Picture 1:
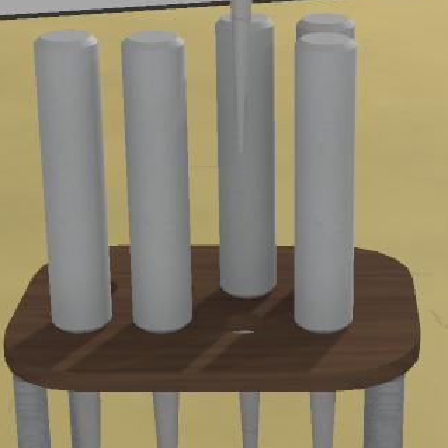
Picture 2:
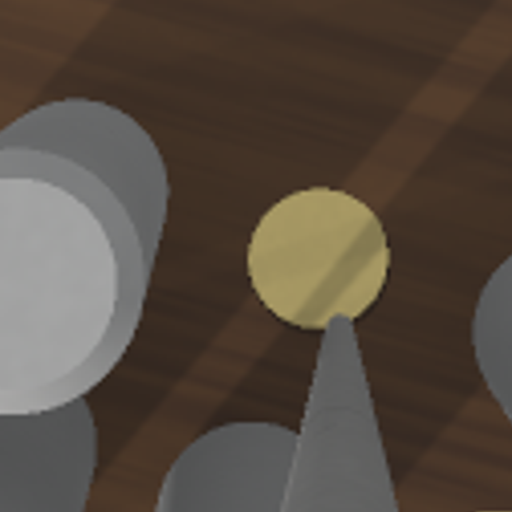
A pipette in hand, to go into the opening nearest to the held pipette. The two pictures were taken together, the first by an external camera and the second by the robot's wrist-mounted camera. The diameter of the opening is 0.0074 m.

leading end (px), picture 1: [241, 152]
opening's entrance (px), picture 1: [243, 323]
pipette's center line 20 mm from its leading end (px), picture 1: [241, 25]
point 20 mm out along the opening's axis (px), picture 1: [241, 210]
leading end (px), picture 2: [339, 327]
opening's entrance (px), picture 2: [319, 262]
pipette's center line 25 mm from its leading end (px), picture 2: [339, 478]
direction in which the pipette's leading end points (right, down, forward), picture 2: [0.00, 0.05, 1.00]
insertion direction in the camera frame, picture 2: [-0.04, 0.14, 0.99]
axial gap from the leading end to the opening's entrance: 29.9 mm
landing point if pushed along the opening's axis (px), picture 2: [319, 263]
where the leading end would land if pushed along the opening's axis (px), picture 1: [243, 323]

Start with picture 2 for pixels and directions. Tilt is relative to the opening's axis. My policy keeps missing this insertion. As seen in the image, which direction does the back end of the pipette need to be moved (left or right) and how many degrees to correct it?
Right, 2.0 degrees

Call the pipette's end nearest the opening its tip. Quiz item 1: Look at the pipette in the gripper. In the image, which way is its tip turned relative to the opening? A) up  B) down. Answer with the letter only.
A

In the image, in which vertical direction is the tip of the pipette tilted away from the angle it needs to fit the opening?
Up

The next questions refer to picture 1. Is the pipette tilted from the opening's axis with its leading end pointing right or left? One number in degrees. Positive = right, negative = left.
-0.8

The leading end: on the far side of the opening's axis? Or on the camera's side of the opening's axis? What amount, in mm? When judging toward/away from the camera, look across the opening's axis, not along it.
far side, 0.1 mm
